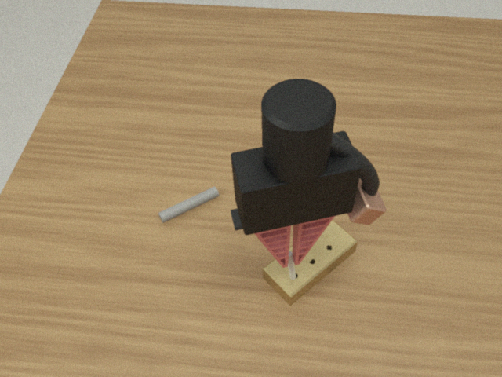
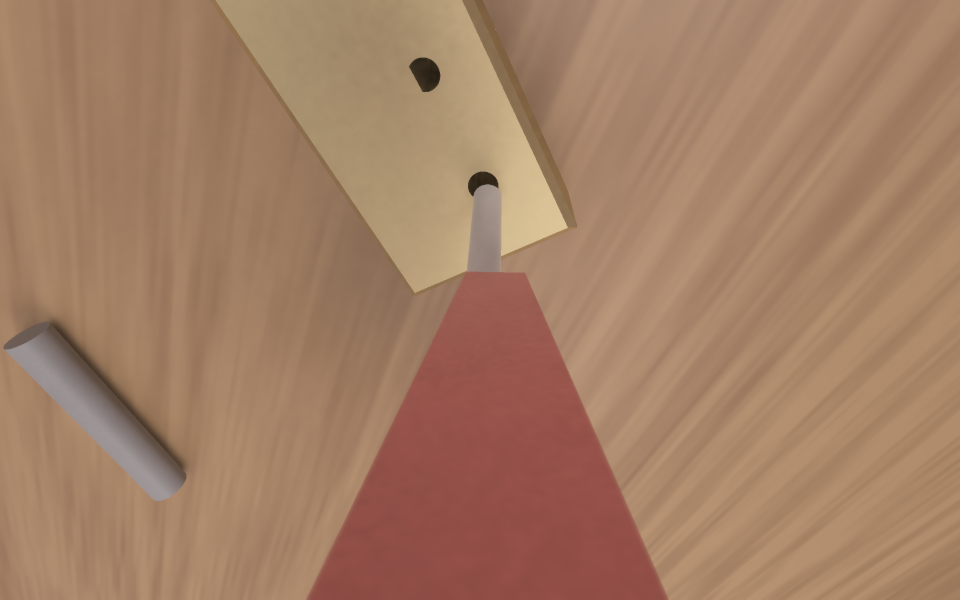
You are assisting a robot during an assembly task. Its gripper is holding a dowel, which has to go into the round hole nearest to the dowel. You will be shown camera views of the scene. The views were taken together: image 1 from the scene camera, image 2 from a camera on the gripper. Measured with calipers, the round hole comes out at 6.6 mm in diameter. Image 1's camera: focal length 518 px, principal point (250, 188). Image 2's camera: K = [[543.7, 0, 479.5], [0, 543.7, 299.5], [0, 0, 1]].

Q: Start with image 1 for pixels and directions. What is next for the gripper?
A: Swing the dowel's rear end 6.1° right, pivoting on its tip. Move the dowel 1.8 mm right and 1.7 mm away from the camera. Then push it straight in.
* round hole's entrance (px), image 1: (294, 275)
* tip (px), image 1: (292, 276)
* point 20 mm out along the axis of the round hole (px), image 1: (295, 266)
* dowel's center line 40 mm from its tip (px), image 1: (289, 258)
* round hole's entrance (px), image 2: (483, 186)
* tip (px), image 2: (487, 197)
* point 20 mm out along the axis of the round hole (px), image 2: (479, 228)
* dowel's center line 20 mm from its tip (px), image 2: (484, 250)
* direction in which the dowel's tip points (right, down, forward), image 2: [0.04, -0.65, 0.76]
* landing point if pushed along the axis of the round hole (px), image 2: (487, 196)
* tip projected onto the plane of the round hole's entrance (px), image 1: (292, 277)
